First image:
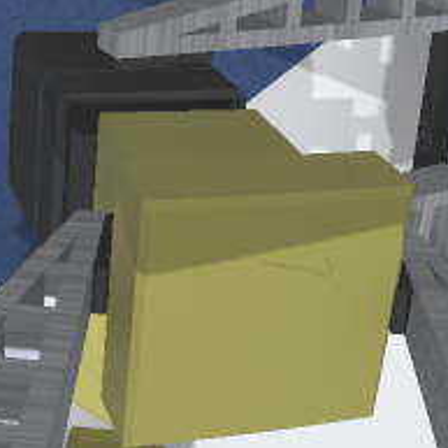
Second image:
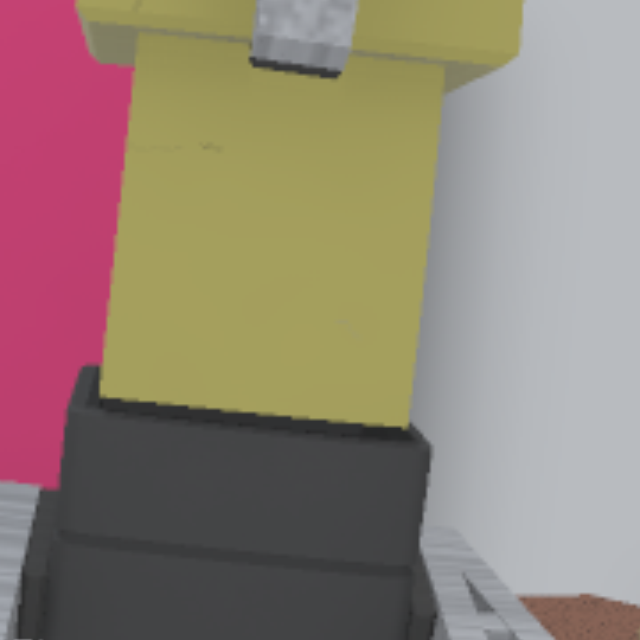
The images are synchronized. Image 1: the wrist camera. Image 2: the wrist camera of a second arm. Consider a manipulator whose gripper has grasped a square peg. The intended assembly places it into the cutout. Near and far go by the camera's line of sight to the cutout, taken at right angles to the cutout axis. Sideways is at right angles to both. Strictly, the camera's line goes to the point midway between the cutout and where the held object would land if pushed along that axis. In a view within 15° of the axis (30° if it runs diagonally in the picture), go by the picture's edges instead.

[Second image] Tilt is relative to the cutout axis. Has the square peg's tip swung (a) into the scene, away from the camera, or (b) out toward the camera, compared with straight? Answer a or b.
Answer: b

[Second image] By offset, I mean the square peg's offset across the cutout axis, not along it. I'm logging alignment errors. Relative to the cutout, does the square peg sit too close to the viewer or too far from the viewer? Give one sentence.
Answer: It sits too close to the viewer.
